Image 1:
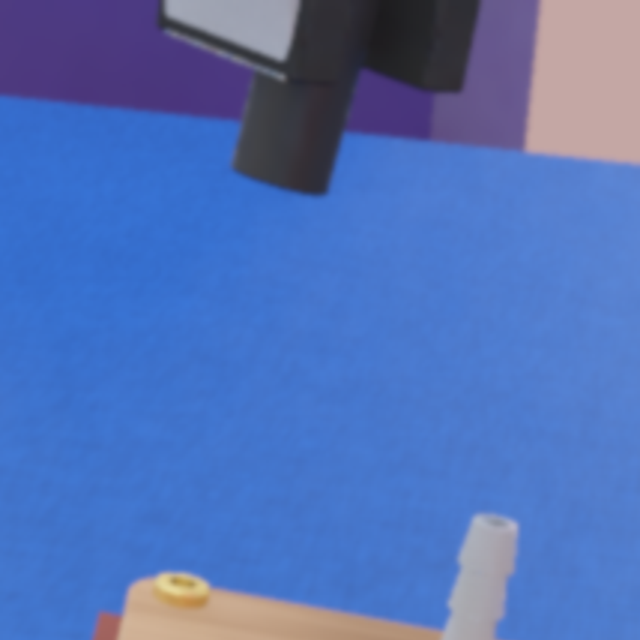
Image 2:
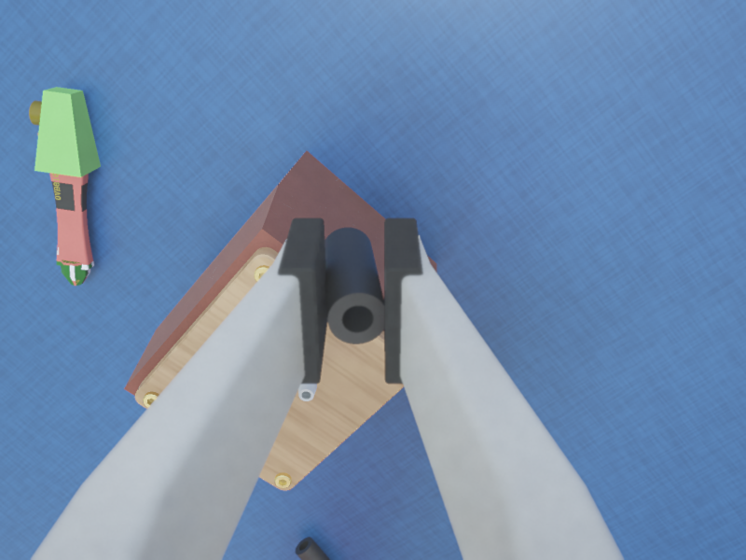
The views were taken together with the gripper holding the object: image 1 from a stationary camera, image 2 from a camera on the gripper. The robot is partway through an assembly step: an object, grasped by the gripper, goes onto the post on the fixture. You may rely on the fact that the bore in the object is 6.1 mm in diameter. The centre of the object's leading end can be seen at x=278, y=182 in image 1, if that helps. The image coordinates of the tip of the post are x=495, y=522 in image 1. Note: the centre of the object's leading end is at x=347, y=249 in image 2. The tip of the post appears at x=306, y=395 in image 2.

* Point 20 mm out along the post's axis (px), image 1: x=541, y=323
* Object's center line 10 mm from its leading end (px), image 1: x=302, y=92
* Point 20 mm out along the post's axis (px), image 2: x=299, y=441
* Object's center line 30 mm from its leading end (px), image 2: x=357, y=317
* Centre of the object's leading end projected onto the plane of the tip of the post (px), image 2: x=350, y=218
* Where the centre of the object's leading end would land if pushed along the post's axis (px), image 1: x=250, y=341
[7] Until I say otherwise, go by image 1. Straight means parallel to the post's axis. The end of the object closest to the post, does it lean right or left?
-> It leans left.
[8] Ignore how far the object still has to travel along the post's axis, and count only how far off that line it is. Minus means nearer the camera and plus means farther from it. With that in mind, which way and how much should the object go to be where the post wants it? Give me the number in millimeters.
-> -49.6 mm
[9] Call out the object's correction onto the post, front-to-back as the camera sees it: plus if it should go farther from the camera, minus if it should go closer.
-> -49.6 mm
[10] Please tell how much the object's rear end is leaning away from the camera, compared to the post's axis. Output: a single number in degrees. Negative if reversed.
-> +4
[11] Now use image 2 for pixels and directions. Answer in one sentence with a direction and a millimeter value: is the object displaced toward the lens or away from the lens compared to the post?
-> It is displaced 57.4 mm toward the lens.
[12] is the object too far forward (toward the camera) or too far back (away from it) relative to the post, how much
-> too far forward, 57.4 mm
